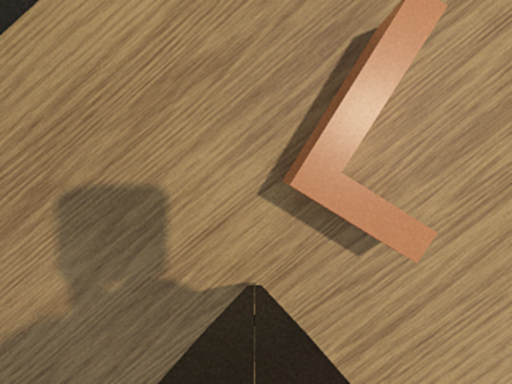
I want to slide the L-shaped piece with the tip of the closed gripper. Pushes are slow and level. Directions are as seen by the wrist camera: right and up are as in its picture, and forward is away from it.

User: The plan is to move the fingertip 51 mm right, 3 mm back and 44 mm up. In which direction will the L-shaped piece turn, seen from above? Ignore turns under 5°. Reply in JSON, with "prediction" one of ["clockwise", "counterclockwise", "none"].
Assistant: {"prediction": "counterclockwise"}

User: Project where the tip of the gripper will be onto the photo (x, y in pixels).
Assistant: (362, 202)
